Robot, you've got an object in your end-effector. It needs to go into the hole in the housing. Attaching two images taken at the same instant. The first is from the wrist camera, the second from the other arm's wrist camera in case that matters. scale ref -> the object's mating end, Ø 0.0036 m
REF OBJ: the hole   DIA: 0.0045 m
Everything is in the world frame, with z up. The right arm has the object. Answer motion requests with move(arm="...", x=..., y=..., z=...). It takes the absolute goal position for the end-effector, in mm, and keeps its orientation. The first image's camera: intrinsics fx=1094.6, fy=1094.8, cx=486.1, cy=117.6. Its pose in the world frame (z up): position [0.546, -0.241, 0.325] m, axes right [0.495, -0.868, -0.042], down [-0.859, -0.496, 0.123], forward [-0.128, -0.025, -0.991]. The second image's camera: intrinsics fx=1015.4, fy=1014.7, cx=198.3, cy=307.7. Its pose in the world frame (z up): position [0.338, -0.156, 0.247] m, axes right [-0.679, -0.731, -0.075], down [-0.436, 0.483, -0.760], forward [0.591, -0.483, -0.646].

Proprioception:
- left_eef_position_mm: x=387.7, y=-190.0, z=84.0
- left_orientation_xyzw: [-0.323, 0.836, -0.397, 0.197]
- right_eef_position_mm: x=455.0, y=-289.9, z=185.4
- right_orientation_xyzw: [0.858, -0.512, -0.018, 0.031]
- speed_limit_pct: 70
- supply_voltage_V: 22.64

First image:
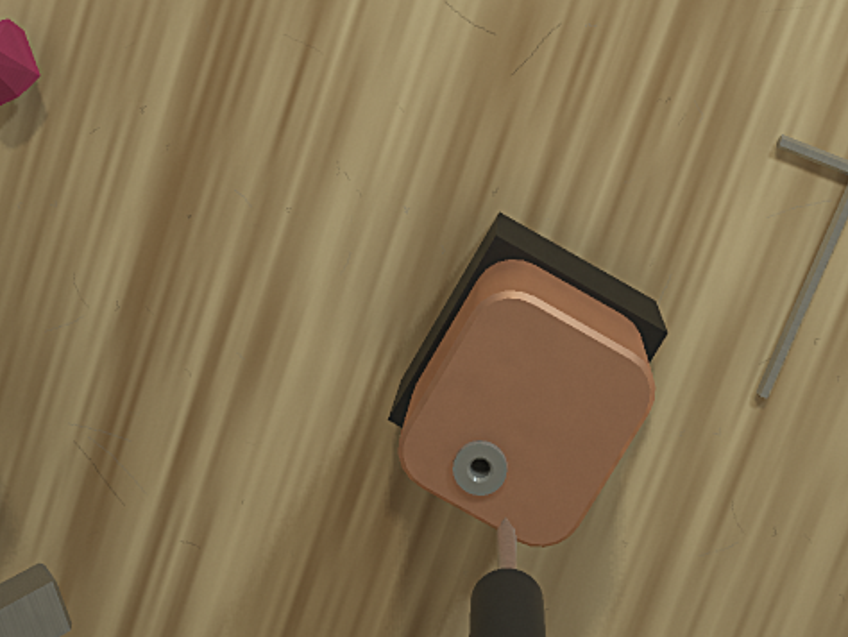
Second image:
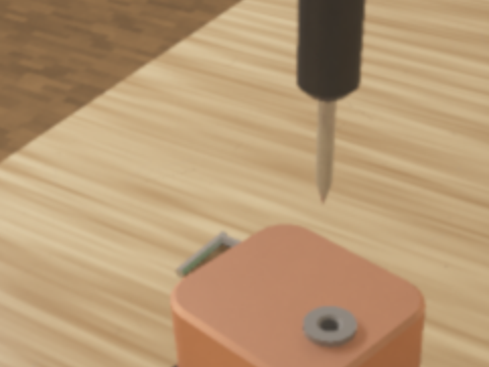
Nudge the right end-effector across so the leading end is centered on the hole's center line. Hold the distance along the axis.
move(arm="right", x=449.3, y=-285.9, z=185.4)
